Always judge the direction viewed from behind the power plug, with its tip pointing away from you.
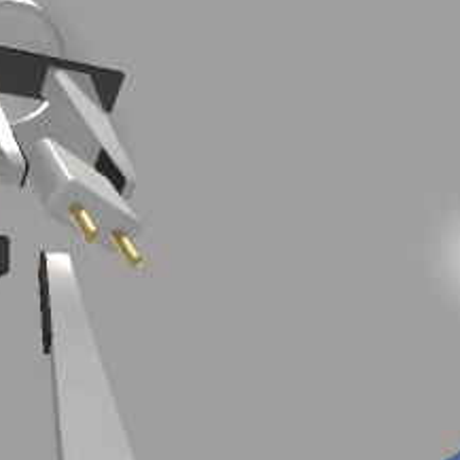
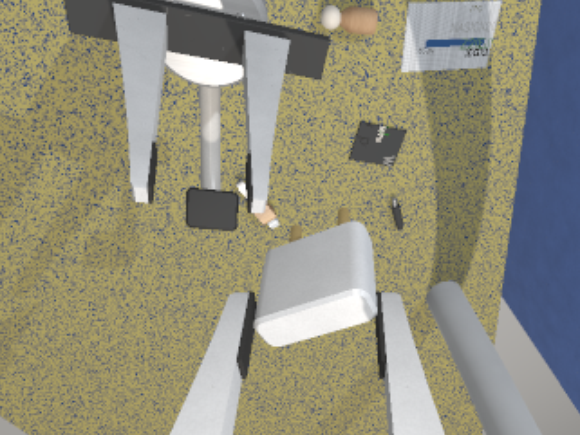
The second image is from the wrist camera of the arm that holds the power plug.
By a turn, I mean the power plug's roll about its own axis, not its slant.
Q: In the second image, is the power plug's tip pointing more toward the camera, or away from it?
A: away
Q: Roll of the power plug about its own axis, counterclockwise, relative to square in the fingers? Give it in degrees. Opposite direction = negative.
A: +23
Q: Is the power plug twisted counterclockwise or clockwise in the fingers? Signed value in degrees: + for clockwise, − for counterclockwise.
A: -23
